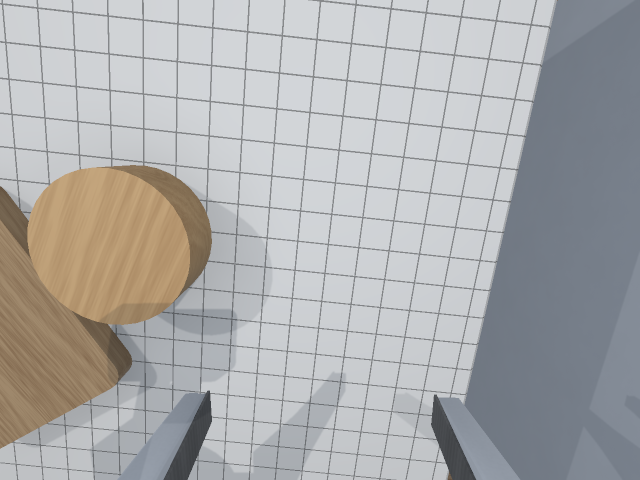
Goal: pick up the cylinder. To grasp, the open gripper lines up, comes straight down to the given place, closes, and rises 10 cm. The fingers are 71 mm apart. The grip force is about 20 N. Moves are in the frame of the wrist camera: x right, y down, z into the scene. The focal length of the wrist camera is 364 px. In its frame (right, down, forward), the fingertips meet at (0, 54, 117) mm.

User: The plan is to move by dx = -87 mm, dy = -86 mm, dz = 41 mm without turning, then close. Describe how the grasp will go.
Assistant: A finger catches its edge, and pushes it aside.

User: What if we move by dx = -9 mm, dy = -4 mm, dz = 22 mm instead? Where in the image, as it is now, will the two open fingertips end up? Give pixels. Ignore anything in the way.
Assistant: (204, 370) and (390, 373)

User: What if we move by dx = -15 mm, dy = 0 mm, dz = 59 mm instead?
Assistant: (217, 350) and (363, 352)
